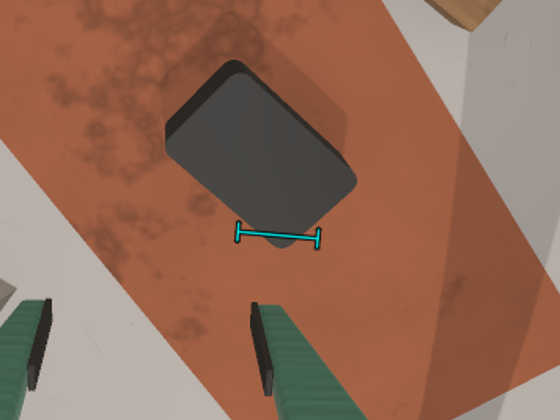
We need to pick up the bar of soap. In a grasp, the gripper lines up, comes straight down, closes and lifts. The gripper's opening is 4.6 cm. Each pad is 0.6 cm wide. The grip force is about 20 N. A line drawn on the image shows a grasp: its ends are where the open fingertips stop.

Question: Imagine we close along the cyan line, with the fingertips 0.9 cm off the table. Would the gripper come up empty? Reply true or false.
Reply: true
